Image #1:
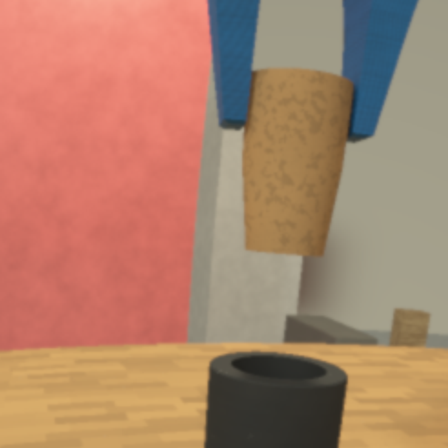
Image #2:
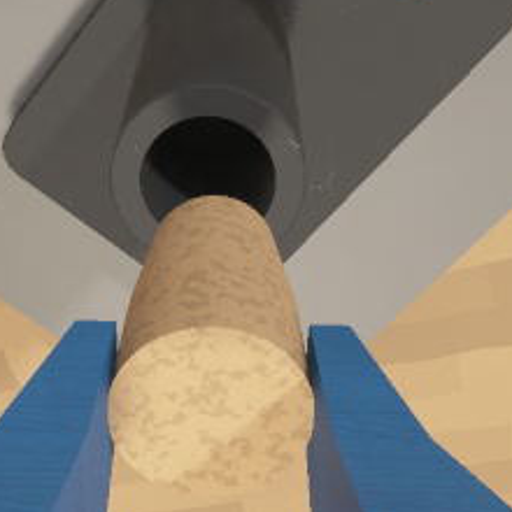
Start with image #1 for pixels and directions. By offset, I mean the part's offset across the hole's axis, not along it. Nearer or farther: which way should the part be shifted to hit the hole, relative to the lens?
Farther

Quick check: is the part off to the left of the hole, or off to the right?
It's off to the left.

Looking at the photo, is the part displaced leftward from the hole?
Yes
